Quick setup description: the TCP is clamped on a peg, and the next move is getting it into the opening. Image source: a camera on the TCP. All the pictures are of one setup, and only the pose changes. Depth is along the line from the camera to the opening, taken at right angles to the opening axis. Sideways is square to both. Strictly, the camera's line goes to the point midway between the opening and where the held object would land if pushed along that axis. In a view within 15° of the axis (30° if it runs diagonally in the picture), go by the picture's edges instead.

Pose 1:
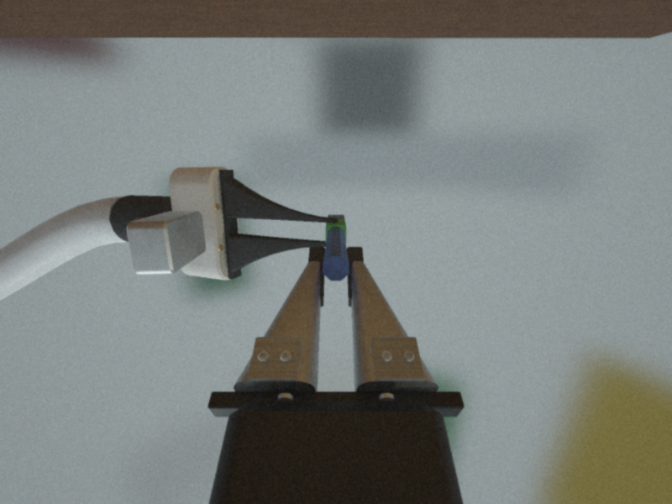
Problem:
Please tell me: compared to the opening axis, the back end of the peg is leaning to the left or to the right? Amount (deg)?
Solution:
0.0 degrees
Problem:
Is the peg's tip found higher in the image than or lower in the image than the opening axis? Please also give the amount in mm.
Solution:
0.0 mm
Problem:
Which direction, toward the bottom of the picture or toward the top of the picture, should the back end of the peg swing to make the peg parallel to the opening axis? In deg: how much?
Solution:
0.0 degrees

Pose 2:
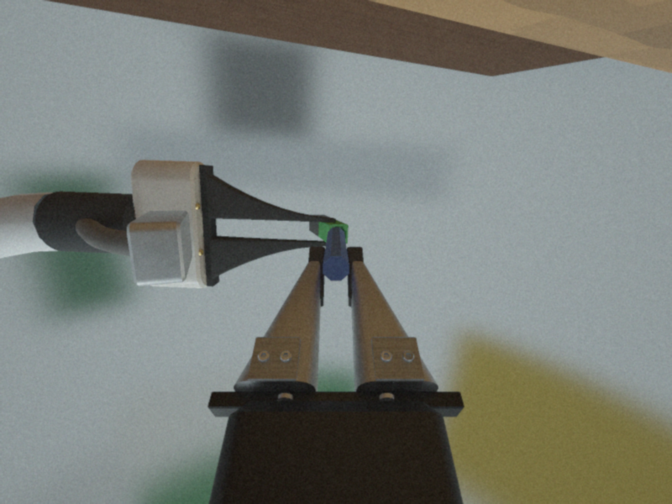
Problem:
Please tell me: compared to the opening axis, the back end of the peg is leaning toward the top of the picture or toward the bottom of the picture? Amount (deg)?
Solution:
down, 9.2 degrees
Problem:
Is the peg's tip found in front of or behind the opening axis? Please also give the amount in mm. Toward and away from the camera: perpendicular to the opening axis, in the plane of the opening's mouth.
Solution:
in front, 2.7 mm
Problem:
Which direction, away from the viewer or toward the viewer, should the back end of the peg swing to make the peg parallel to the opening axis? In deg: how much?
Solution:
away, 15.7 degrees

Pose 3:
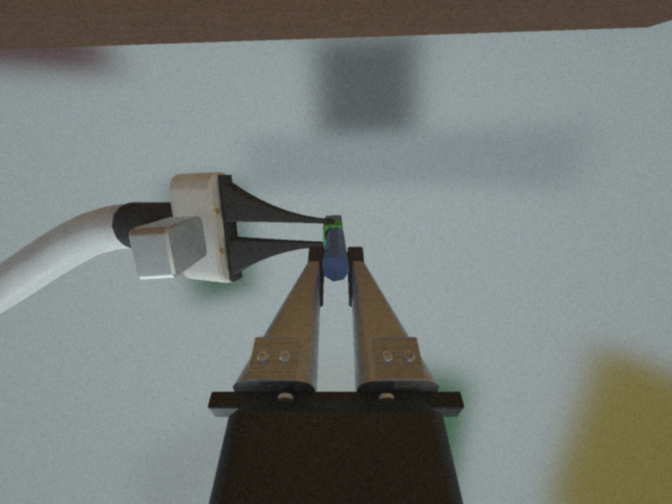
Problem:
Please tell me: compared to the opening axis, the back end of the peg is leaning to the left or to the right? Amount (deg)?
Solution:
0.0 degrees
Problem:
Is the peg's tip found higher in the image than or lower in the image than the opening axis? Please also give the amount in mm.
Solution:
higher, 1.2 mm
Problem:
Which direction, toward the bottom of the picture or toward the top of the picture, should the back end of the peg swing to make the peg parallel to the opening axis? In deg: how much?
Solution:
0.0 degrees

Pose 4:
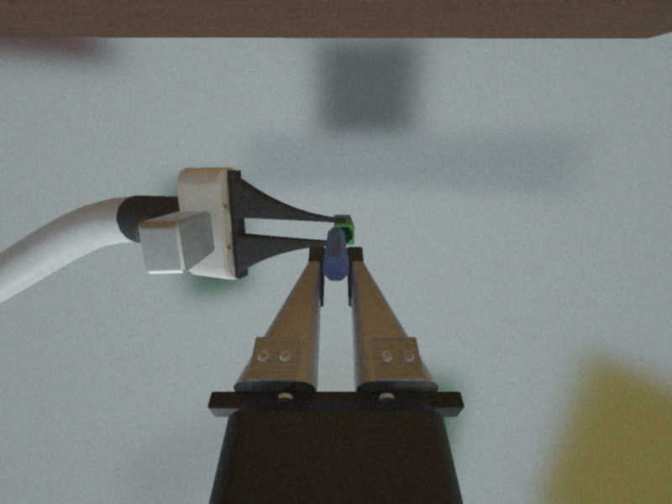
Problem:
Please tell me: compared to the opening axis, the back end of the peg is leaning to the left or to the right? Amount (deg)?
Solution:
left, 0.3 degrees
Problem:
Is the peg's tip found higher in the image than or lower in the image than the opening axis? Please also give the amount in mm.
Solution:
higher, 0.2 mm
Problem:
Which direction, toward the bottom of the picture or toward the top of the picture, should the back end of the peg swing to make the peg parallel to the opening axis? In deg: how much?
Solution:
0.0 degrees
